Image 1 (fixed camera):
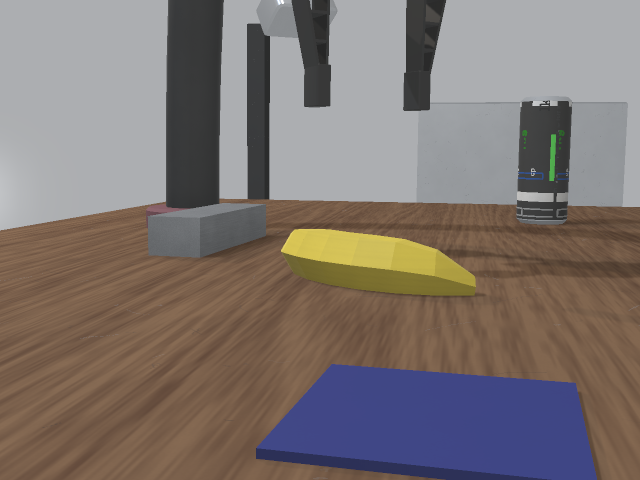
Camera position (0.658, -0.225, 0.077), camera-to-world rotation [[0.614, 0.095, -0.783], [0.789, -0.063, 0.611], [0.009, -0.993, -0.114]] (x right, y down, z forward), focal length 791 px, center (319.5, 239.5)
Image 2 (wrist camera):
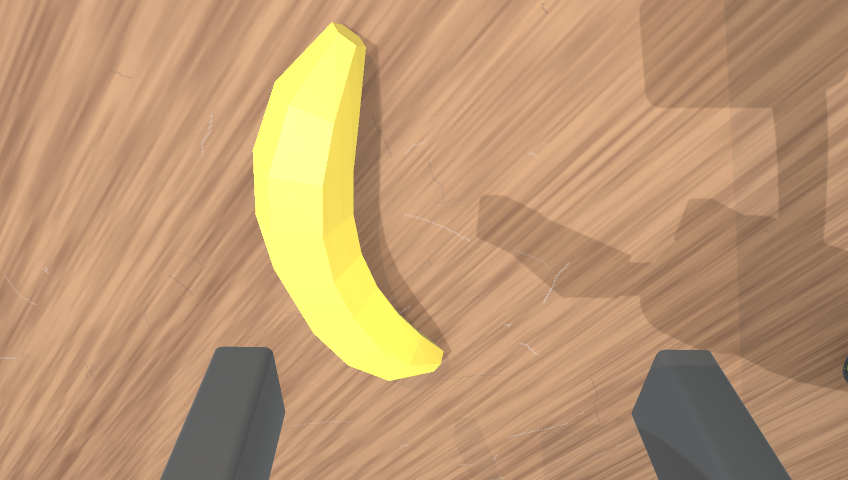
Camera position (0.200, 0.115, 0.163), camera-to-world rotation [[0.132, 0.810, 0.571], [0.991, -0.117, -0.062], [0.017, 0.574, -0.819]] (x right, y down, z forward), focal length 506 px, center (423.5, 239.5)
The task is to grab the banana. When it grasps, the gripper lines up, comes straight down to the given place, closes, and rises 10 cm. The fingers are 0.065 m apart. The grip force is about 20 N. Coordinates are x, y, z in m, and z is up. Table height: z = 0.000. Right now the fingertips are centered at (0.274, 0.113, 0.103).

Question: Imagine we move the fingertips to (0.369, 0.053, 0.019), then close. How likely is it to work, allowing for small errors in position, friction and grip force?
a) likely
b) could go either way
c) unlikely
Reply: c

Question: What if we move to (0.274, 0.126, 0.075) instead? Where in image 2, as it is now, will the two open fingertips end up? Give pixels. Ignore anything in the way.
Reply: (364, 272) and (653, 275)

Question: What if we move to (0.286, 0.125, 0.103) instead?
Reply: (356, 417) and (693, 418)

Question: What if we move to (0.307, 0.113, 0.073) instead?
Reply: (342, 369) and (585, 371)

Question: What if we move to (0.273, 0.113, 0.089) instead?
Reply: (293, 321) and (616, 323)

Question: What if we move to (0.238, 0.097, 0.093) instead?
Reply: (125, 191) and (541, 198)

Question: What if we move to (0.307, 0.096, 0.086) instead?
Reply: (263, 421) and (528, 422)

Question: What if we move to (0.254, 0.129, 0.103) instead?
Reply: (338, 286) and (755, 290)

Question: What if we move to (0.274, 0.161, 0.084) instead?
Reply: (530, 280) and (842, 284)
